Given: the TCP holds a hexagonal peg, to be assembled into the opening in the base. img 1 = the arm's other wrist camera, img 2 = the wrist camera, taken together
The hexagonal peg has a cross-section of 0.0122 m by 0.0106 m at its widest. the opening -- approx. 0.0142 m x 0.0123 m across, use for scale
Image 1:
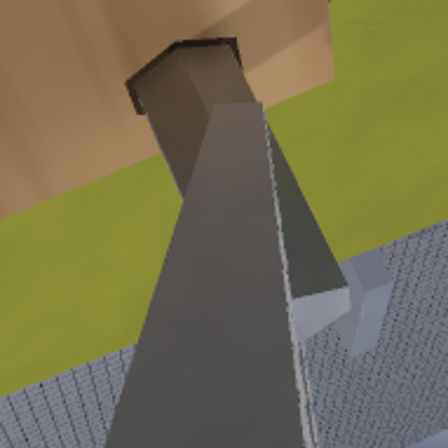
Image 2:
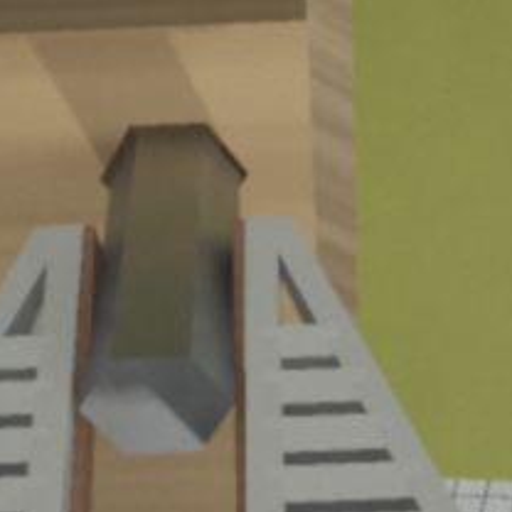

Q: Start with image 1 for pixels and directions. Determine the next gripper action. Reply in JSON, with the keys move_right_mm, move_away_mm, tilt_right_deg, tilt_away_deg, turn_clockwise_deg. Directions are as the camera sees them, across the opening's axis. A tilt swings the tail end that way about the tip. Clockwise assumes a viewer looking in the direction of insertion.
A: {"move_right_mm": 0.1, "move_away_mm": -0.2, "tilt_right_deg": 0, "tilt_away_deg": 0, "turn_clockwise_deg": 0}
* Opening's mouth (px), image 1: (185, 76)
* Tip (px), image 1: (186, 78)
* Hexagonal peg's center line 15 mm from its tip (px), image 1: (240, 196)
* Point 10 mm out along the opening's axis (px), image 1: (221, 153)
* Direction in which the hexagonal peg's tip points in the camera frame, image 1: [-0.43, -0.77, 0.47]
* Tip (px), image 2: (176, 177)
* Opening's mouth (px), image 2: (174, 176)
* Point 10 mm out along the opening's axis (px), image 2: (168, 244)
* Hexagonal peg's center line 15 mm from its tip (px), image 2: (167, 284)
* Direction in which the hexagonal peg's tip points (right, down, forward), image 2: [-0.02, -0.59, 0.81]
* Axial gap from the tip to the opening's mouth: 0.2 mm
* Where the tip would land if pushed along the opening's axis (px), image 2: (176, 176)
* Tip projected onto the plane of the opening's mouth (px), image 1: (185, 77)
